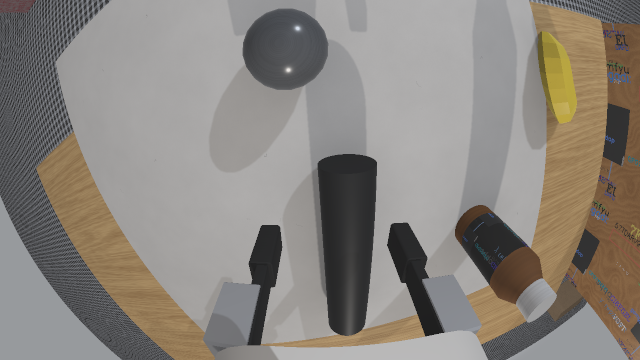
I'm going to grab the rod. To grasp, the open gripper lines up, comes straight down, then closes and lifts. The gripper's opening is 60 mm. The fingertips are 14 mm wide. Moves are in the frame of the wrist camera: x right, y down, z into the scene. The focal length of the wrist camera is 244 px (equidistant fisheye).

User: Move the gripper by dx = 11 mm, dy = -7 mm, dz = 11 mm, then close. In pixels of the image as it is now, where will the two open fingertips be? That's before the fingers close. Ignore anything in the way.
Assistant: (302, 221) and (401, 218)

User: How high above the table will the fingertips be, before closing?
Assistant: 46 mm

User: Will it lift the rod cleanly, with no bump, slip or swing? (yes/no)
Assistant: no
